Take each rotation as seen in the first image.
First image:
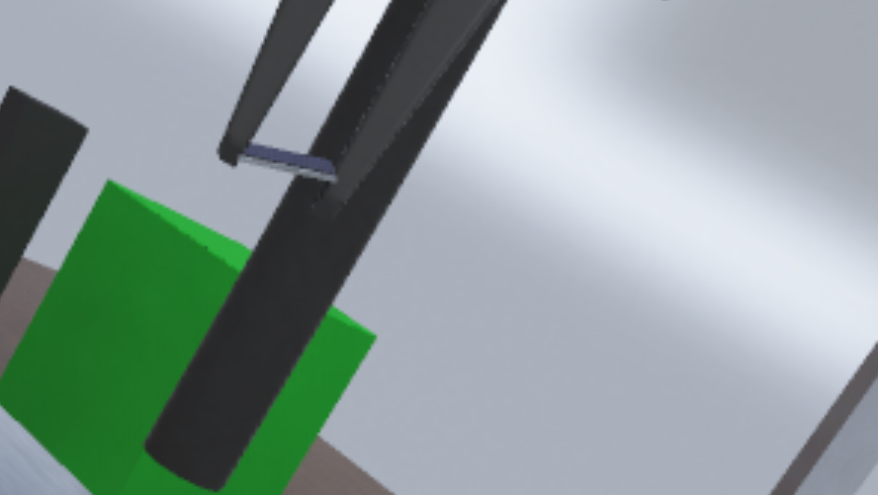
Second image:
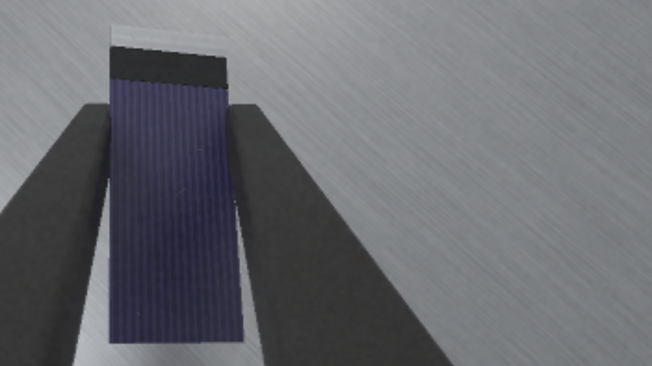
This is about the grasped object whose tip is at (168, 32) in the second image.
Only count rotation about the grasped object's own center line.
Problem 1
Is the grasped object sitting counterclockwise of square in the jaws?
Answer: yes
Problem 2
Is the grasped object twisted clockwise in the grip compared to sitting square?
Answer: no
